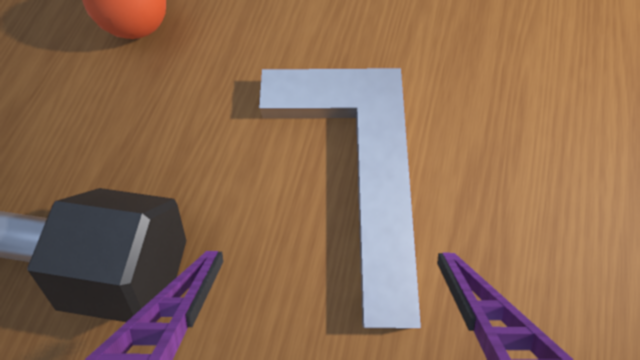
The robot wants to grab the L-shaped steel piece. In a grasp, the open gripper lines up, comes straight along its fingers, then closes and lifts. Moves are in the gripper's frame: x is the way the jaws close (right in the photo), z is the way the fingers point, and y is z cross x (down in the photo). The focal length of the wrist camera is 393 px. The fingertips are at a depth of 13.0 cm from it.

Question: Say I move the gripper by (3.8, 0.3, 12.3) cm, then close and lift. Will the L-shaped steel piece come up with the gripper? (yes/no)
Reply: yes

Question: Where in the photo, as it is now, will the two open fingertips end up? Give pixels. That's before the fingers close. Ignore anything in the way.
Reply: (333, 158) and (447, 158)

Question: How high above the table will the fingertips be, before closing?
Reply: 0.7 cm
